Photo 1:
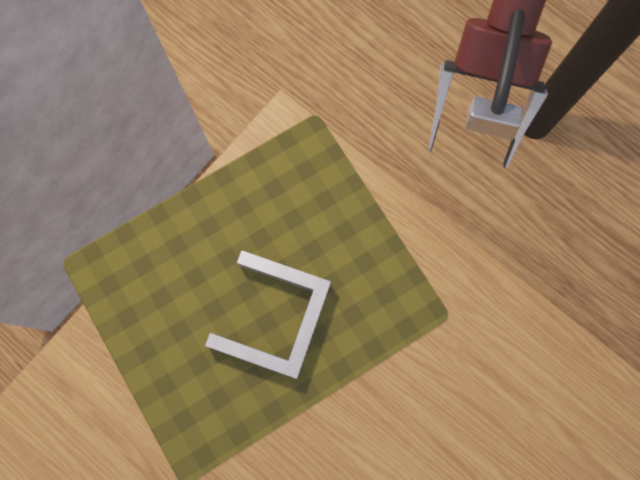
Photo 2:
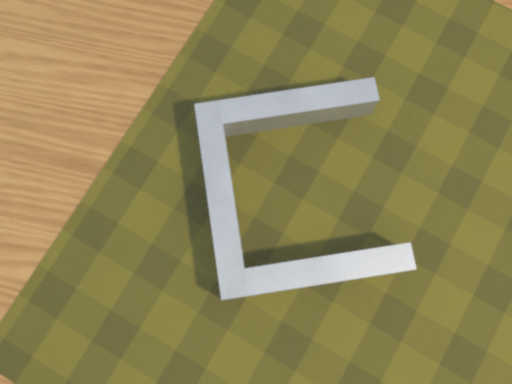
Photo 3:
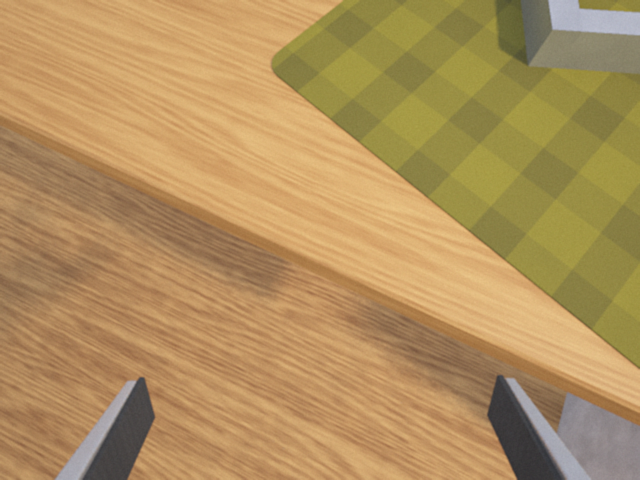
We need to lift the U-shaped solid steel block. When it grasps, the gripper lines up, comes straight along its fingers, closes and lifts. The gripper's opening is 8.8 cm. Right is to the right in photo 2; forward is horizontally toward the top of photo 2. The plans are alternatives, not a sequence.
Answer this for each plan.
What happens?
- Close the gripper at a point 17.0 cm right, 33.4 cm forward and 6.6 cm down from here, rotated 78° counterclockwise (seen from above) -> It swings in the fingers, since they grip too far from its center of mass.
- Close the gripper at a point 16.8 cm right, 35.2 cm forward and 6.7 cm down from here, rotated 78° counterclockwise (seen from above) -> It slips out of the fingers as they lift.
